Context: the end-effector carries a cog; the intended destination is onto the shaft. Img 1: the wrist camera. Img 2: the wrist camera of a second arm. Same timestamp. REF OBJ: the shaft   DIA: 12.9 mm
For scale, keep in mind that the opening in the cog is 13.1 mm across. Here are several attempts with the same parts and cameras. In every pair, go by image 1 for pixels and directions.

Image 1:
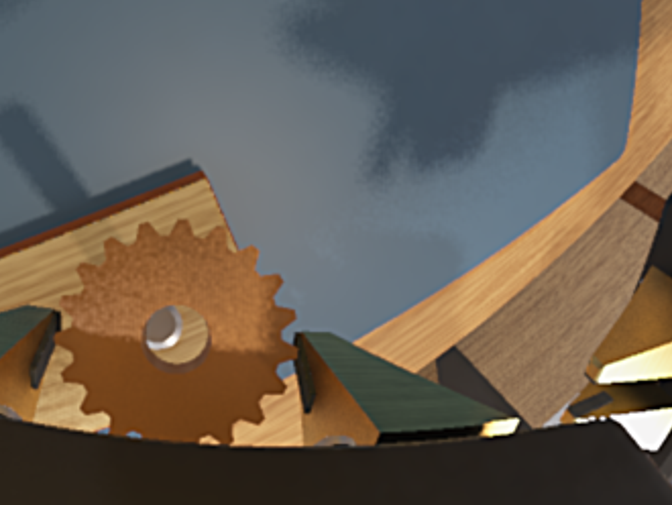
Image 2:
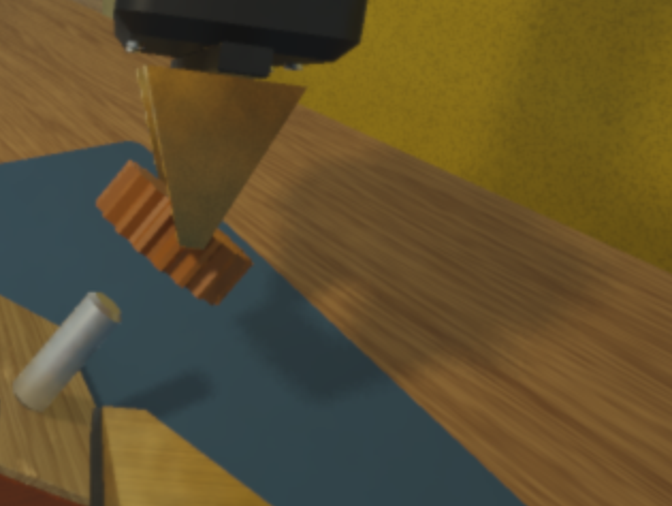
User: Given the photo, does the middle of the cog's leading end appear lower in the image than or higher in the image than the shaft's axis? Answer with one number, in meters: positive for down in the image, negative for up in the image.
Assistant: 0.0004
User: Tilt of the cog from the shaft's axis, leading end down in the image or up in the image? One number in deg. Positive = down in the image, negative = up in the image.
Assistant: 0.0
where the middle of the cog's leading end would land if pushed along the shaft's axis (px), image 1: (174, 326)

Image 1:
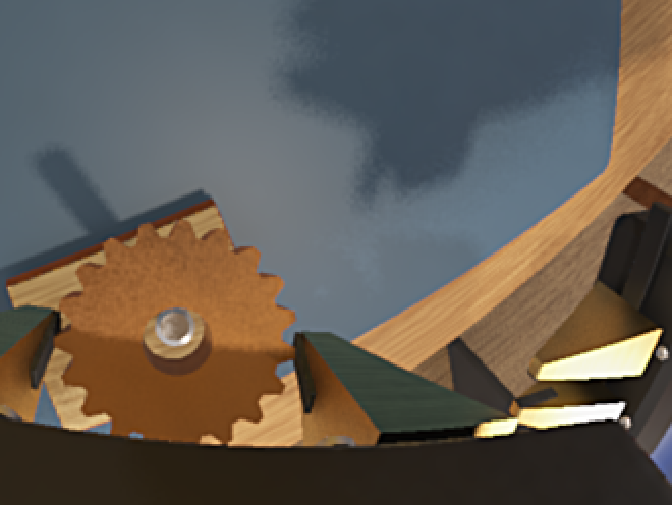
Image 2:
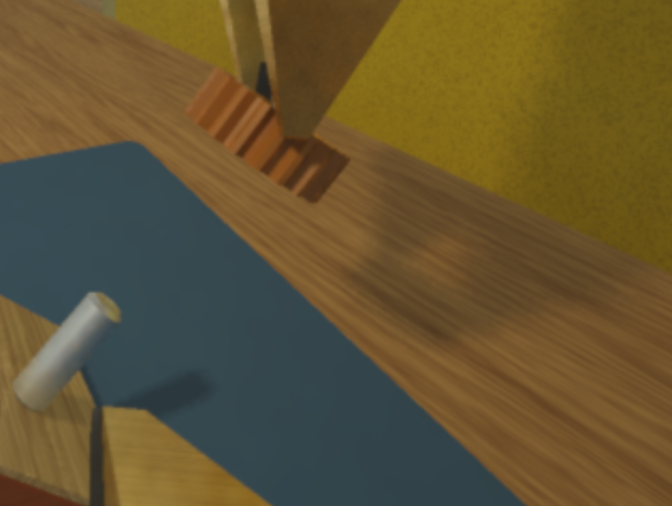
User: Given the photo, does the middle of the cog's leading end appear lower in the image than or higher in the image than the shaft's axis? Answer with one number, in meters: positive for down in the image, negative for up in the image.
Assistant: -0.0033
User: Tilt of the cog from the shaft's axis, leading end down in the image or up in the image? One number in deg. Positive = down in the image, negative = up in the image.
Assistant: -5.2
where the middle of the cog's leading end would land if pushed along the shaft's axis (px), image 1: (175, 317)
